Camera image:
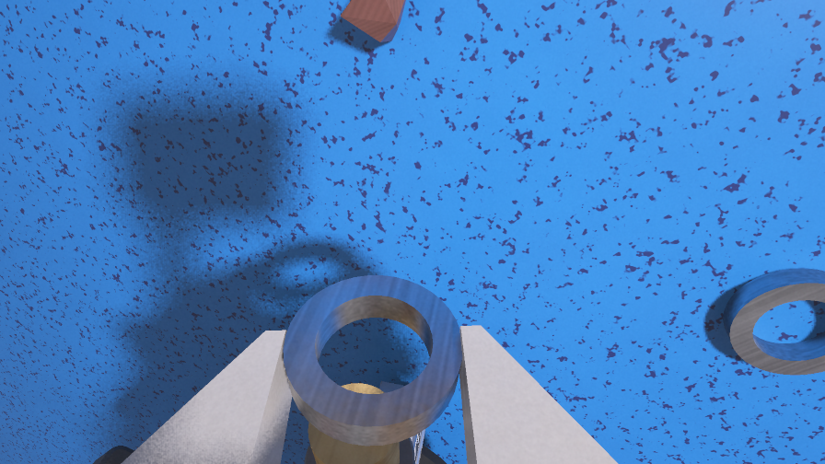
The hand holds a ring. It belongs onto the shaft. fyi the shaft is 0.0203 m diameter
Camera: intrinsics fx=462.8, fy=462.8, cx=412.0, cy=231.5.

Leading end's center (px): (374,361)
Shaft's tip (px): (353,423)
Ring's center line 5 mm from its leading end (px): (374,347)
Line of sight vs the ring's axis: 33°
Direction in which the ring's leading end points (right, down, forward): [-0.05, 0.75, 0.66]
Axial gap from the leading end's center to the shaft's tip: 20.2 mm
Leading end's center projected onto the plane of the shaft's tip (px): (379,411)
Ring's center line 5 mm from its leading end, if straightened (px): (373,347)
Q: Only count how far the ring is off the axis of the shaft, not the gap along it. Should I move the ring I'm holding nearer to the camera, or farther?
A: I should move it nearer.
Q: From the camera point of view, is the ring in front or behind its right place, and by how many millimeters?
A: Behind, 1.9 mm
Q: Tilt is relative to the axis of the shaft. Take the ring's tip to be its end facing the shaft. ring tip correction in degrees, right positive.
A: 3
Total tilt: 3°
